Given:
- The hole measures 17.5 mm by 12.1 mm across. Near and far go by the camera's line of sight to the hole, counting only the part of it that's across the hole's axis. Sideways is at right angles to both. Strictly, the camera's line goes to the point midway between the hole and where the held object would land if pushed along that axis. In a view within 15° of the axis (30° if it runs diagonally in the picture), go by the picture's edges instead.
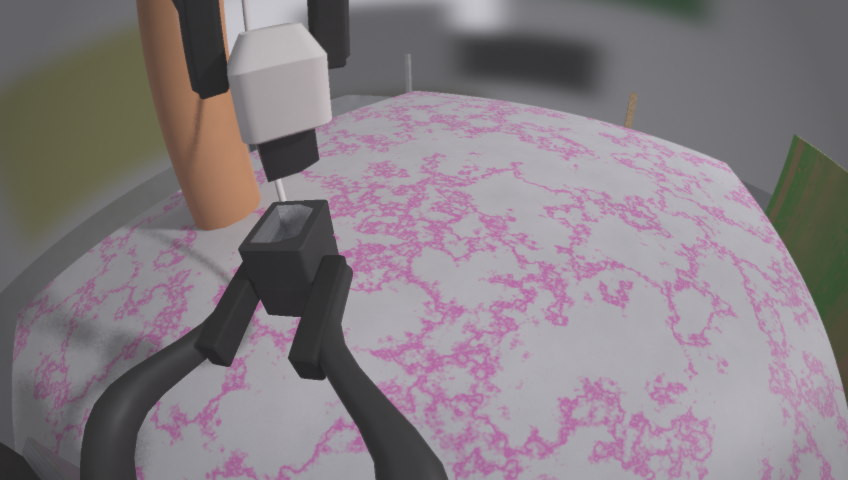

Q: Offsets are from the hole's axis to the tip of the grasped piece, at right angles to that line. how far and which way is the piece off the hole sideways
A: 4.4 mm right

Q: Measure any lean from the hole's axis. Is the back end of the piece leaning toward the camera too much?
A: Yes

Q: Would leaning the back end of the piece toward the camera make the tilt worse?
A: Yes

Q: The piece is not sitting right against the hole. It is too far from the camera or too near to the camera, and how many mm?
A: Too near to the camera, by 2.6 mm.

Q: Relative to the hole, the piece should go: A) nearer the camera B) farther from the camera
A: B

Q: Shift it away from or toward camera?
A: Away

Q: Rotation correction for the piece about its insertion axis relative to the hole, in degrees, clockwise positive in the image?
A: +33
